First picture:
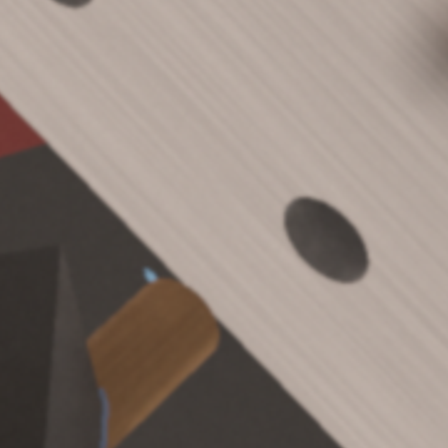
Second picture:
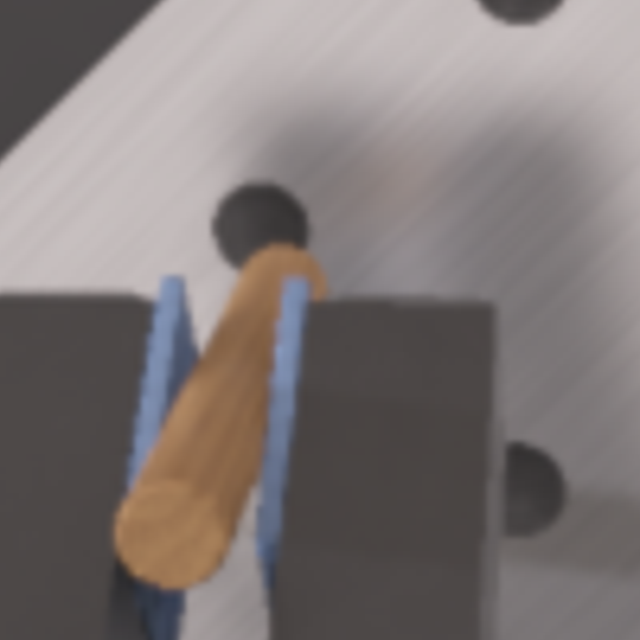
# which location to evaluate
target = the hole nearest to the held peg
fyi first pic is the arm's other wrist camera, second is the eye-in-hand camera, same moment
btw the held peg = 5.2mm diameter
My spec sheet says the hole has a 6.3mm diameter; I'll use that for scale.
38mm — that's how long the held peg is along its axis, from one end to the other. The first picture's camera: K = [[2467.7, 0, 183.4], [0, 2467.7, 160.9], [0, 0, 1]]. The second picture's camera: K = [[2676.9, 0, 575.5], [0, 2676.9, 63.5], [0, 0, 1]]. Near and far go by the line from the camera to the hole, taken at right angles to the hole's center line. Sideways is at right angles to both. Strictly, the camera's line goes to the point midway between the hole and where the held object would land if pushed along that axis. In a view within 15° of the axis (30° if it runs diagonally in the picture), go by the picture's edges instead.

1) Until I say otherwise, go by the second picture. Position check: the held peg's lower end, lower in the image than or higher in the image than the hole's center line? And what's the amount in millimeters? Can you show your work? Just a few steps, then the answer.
Leading end at [284, 287], hole at [260, 229]
Gap along the axis ≈ 13.0 mm
Pushed straight in, it lands at [325, 241]
Its miss has a component of 10.1 px toward the bottom of the picture
Scale that way ≈ 15.43 px/mm
Offset = 10.1 / 15.43 = 0.7 mm
Answer: lower, 0.7 mm

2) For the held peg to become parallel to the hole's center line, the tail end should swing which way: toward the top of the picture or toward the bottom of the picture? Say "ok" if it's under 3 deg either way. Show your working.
Leading end at [284, 287]
30 mm back along its center line: [201, 473]
If it were straight, that would be at [157, 428]
The difference has a component of 45.0 px toward the bottom of the picture
At about 20.31 px/mm, that's 45.0 / 20.31 = 2.2 mm
Its tail end leans asin(2.2 / 30) = 4° that way, so its leading end points toward the top of the picture
Answer: up

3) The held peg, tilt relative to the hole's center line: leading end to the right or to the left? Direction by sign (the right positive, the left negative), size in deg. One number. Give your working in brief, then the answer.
Leading end at [284, 287]
30 mm back along its center line: [201, 473]
If it were straight, that would be at [157, 428]
The difference has a component of 42.2 px to the right
At about 20.57 px/mm, that's 42.2 / 20.57 = 2.1 mm
Its tail end leans asin(2.1 / 30) = 4° that way, so its leading end points to the left
Answer: -4
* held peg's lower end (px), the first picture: [183, 314]
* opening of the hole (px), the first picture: [325, 240]
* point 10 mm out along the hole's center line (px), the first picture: [224, 338]
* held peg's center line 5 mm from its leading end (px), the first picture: [130, 364]
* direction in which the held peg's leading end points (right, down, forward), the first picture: [0.58, -0.50, 0.64]
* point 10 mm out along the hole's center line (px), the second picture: [225, 263]
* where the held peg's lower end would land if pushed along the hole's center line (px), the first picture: [319, 186]
